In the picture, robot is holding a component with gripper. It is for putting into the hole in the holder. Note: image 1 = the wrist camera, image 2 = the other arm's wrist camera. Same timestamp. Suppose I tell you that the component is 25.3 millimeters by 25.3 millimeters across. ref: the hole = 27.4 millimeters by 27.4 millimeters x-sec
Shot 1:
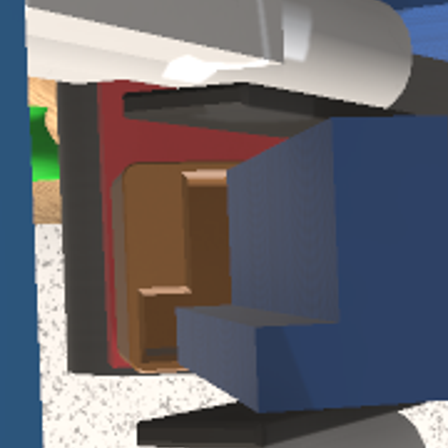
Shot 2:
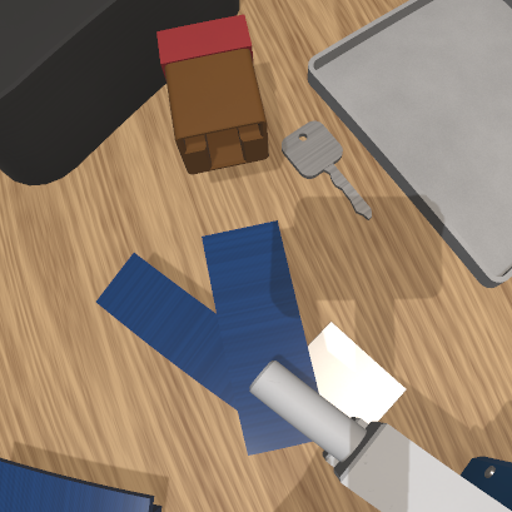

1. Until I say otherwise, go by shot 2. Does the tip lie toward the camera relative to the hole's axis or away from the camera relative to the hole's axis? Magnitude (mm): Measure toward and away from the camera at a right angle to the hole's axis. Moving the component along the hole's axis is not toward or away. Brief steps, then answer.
Tip at [242, 239], hole at [224, 149]
Gap along the axis ≈ 35.2 mm
Pushed straight in, it lands at [224, 149]
Its miss has a component of 0.2 px toward the camera
Scale that way ≈ 1.2 px/mm
Offset = 0.2 / 1.2 = 0.2 mm
=> toward, 0.2 mm

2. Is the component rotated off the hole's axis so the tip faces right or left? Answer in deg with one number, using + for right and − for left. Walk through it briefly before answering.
Tip at [242, 239]
50 mm back along its center line: [274, 382]
If it were straight, that would be at [274, 382]
The difference has a component of 0.1 px right
At about 3.07 px/mm, that's 0.1 / 3.07 = 0.0 mm
Its rear end leans asin(0.0 / 50) = 0° that way
=> 0
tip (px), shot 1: [269, 263]
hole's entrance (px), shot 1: [232, 264]
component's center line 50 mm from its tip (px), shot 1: [346, 261]
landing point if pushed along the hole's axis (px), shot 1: [234, 265]
